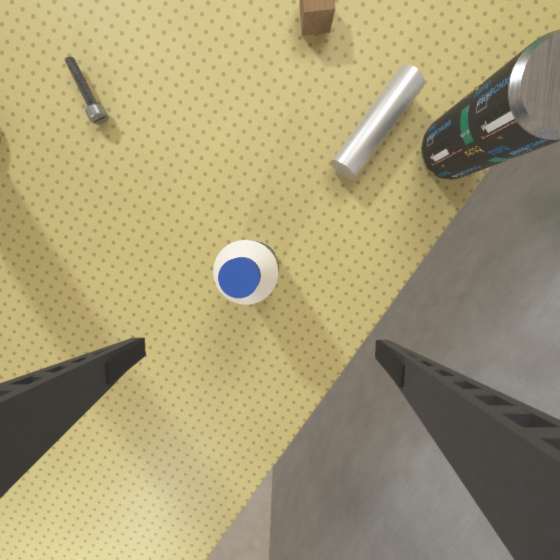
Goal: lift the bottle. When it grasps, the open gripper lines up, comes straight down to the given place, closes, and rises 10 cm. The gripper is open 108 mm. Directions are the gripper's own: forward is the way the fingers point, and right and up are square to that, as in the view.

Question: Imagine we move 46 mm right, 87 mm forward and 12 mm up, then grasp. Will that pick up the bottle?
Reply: No.

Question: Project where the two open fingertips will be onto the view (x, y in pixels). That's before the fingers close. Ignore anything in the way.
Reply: [258, 291] and [398, 292]
